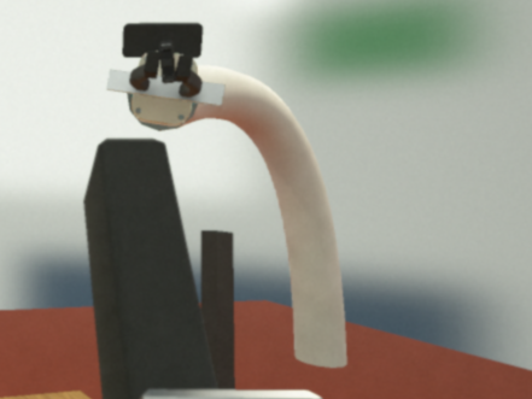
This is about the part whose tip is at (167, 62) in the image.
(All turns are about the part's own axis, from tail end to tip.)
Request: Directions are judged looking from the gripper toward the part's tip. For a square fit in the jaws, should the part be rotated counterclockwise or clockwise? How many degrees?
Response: 13.3 deg counterclockwise
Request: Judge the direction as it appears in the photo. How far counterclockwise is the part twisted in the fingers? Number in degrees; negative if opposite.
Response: 13.3
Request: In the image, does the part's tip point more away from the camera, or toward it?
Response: Toward
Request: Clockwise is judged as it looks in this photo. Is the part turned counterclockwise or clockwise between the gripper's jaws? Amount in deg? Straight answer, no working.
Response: 13.3 deg counterclockwise
